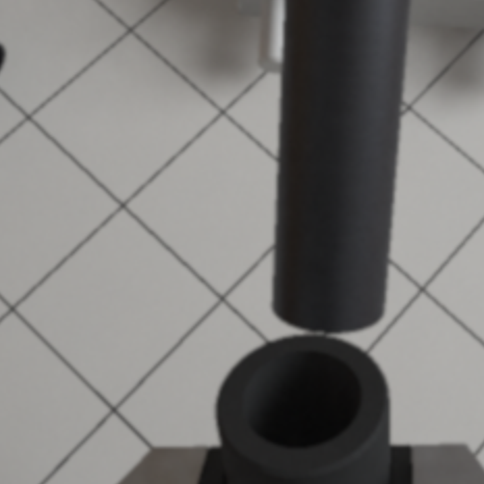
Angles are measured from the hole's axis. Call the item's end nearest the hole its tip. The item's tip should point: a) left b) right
b
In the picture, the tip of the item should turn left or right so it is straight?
right
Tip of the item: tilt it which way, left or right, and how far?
7° to the right
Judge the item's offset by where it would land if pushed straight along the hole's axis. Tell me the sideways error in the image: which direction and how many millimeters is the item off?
Right, 3 mm
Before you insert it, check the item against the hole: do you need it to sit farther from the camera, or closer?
Closer
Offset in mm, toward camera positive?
-3 mm
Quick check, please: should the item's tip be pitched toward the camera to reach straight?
No
